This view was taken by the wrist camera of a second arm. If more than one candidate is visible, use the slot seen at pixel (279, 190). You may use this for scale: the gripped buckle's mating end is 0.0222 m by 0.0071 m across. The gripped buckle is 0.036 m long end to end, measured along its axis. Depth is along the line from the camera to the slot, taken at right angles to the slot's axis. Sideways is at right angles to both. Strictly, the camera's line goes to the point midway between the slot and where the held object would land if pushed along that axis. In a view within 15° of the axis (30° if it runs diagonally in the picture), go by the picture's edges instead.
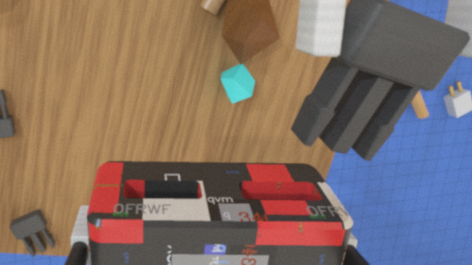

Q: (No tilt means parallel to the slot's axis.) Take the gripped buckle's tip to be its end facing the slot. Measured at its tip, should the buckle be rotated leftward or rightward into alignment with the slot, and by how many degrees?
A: Rightward, 17°

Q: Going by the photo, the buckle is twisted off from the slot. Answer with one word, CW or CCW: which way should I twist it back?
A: CW

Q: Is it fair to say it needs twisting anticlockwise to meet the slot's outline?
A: No

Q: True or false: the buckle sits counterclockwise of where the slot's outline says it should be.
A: True.

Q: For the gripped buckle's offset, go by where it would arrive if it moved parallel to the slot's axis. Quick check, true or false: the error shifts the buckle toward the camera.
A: True

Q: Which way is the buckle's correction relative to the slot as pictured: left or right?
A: Left

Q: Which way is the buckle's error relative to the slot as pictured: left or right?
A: Right

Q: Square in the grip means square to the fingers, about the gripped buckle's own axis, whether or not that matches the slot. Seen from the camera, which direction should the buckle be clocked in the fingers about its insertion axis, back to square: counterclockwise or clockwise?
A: clockwise
